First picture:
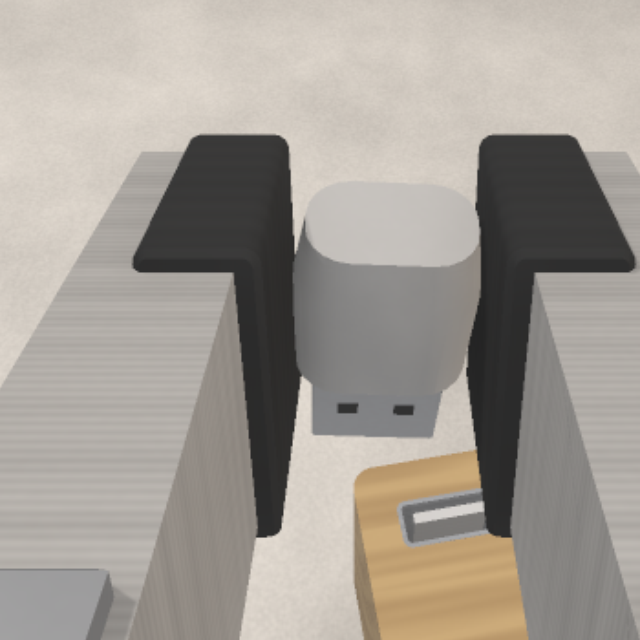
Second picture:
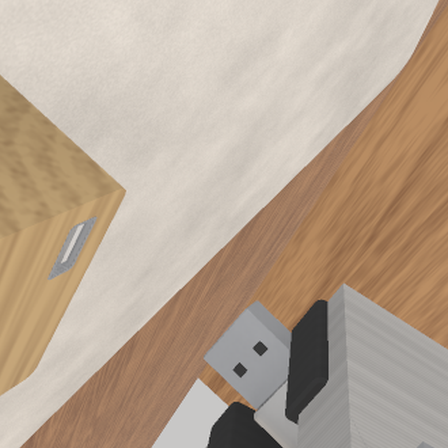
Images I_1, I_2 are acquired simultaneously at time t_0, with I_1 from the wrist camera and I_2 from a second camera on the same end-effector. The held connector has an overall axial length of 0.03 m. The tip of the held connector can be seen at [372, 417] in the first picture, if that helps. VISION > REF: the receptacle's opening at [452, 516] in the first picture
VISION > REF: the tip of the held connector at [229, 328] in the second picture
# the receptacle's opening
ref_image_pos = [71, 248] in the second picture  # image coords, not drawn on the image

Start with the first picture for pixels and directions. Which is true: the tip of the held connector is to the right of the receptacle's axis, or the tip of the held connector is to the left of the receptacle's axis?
Left
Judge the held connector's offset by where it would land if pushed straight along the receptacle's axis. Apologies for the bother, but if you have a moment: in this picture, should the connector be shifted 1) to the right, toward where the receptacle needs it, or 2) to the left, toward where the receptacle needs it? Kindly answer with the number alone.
1
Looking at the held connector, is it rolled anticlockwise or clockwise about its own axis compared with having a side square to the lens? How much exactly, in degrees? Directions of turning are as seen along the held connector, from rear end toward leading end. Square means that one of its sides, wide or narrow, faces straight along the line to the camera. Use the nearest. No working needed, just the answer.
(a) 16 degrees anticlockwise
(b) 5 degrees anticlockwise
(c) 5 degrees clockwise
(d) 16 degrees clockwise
b
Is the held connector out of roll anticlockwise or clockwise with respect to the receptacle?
Clockwise
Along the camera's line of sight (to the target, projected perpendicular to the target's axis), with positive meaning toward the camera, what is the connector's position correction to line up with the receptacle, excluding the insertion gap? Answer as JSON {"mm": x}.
{"mm": -3.6}
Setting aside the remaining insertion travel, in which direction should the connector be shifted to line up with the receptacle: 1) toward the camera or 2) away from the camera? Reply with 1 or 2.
2
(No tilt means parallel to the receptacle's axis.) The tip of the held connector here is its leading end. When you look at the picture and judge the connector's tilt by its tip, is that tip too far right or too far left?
The tip is too far left.
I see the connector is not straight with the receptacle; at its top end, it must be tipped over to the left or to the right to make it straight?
It must be tipped to the left.
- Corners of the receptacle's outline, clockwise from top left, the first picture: [400, 506], [494, 489], [504, 526], [408, 543]
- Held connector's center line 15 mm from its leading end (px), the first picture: [381, 333]
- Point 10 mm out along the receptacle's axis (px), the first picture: [459, 482]
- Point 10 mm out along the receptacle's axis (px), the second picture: [115, 289]
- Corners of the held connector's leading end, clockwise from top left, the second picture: [246, 308], [257, 299], [214, 347], [201, 358]
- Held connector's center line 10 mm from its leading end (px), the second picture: [275, 373]
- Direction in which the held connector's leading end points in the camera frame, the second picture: [-0.72, -0.69, 0.01]
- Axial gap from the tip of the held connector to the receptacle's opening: 29.3 mm
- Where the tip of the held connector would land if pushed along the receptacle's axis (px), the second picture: [93, 203]
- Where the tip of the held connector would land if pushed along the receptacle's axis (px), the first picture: [369, 531]
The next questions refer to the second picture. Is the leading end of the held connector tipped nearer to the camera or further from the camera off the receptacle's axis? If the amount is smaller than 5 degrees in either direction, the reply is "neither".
neither
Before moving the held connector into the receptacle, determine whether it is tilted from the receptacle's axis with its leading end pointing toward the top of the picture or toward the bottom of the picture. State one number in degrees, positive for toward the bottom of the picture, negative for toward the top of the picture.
-1
